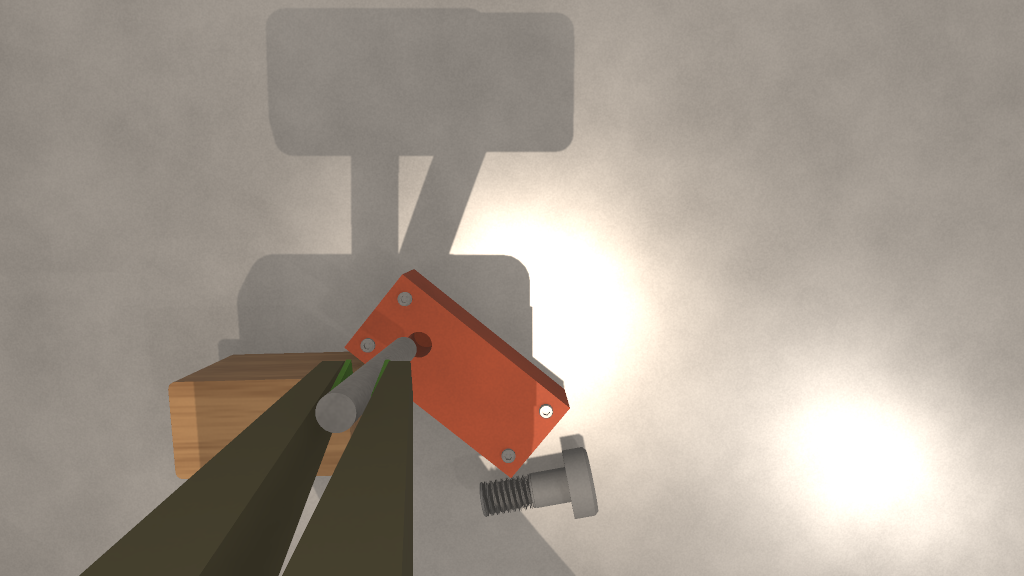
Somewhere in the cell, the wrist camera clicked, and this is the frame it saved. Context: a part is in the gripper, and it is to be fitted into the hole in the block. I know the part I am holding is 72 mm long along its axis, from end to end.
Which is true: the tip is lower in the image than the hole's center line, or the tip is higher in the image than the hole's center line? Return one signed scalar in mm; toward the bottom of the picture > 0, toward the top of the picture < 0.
0.1

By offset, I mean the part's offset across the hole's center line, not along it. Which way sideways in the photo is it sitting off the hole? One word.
left

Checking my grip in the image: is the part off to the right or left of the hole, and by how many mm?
Left, 3.5 mm
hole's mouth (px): (418, 344)
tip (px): (403, 349)
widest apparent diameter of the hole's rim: 26 px
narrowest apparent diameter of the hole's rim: 25 px
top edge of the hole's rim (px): (418, 331)
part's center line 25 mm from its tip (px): (387, 365)
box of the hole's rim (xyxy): [405, 331, 431, 357]
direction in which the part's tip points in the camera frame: [0.00, -0.07, 1.00]

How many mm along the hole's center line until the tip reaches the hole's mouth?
Hard to tell when looking along the axis: about 0 to 13 mm. A side view would settle it.
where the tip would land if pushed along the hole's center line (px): (407, 345)
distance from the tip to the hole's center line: 3.5 mm
